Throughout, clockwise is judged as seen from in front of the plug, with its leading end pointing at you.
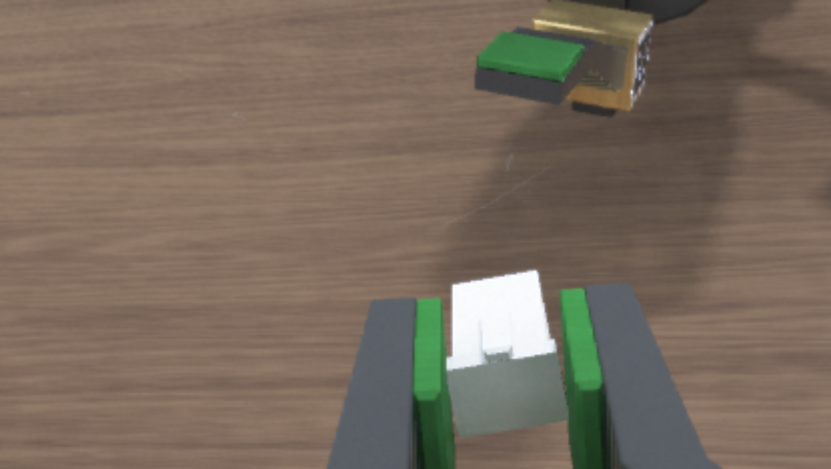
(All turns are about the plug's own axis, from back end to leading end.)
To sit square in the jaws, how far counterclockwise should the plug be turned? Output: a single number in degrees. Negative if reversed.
+7
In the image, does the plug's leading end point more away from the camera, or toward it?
away
